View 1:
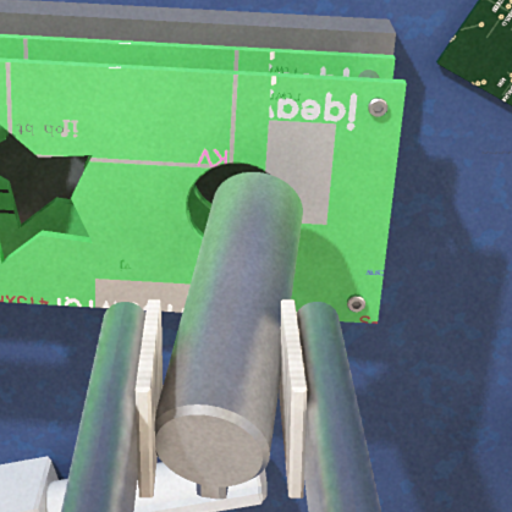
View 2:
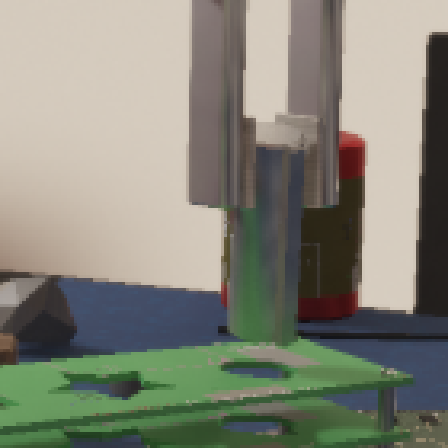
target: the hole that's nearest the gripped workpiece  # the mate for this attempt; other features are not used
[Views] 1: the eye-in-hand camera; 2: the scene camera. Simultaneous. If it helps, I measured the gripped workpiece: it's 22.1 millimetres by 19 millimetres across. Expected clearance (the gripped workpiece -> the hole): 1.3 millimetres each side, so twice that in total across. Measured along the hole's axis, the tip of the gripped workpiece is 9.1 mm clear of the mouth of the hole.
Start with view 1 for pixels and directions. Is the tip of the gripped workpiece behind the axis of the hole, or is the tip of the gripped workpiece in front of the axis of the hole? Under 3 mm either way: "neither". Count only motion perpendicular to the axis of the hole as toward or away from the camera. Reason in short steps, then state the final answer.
View 1: tip at (258, 205), hole at (236, 208)
View 2: tip at (261, 331), hole at (258, 368)
Let g be the gap along the axis, d the offset away from view 1's camera, and s the offset to the right in view 1
s ≈ 4.8 mm
In view 1 it looks -0.7 mm out along the axis: 0.47 g + 0.88 d - 0.02 s = -0.7
In view 2 it looks 10.5 mm out along the axis: 0.98 g - 0.18 d + 0.13 s = 10.5
Solving: g = 9.1 mm, d = -5.5 mm
So: In front

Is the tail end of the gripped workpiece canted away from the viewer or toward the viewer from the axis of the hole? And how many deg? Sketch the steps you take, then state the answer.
Tip at (258, 205)
50 mm back along its center line: (219, 397)
If it were straight, that would be at (260, 354)
The difference has a component of 49.3 px away from the viewer
At about 5.11 px/mm, that's 49.3 / 5.11 = 9.6 mm
Its tail end leans asin(9.6 / 50) = 11° that way, so its tip points toward the viewer
So: Away, 11°

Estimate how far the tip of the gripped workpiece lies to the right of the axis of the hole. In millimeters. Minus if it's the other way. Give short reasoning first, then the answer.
Tip at (258, 205), hole at (236, 208)
Gap along the axis ≈ 9.1 mm
Pushed straight in, it lands at (258, 185)
Its miss has a component of 21.8 px to the right
Scale that way ≈ 4.52 px/mm
Offset = 21.8 / 4.52 = 4.8 mm
So: +4.8

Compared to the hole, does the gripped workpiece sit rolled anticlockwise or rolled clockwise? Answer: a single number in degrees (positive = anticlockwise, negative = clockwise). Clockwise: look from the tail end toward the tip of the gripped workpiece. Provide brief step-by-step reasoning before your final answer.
Across its tip, its midline runs from (219, 202) to (298, 209)
Matched to the hole, that would run from (219, 200) to (298, 210)
So it's rolled about 3° anticlockwise
So: +3
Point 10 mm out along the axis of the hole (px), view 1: (235, 230)
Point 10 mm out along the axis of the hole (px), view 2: (259, 333)
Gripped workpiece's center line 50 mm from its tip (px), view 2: (268, 168)
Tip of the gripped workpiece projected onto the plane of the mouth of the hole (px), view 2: (260, 362)

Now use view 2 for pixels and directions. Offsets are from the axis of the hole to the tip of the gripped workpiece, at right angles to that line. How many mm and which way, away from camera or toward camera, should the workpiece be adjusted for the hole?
7.3 mm toward the camera.

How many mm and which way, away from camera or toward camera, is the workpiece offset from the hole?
7.3 mm away from the camera.

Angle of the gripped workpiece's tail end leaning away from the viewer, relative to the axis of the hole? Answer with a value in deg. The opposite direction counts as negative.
-13

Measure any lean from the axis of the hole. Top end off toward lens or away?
toward
